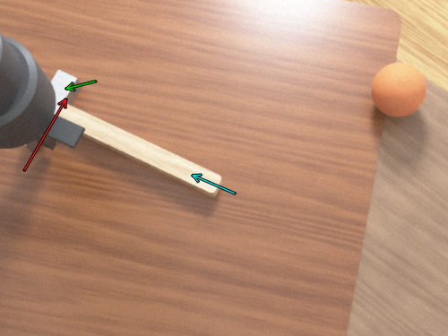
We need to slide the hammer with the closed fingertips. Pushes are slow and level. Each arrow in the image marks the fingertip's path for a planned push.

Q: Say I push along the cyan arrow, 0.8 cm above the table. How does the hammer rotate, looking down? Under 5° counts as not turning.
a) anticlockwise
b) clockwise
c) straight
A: c
